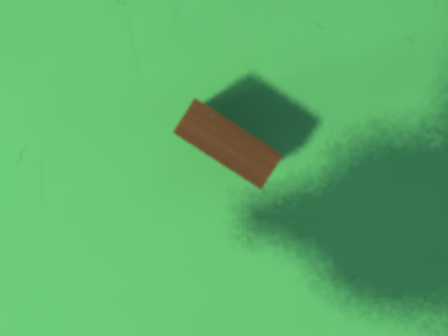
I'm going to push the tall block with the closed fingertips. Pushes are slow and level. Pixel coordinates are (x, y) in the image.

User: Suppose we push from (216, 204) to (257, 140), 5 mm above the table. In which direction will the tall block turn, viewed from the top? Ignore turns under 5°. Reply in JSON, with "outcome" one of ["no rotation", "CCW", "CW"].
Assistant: {"outcome": "CCW"}

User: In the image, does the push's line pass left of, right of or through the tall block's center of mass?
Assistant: Right of it

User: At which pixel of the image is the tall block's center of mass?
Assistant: (226, 142)

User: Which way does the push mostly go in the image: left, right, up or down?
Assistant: up
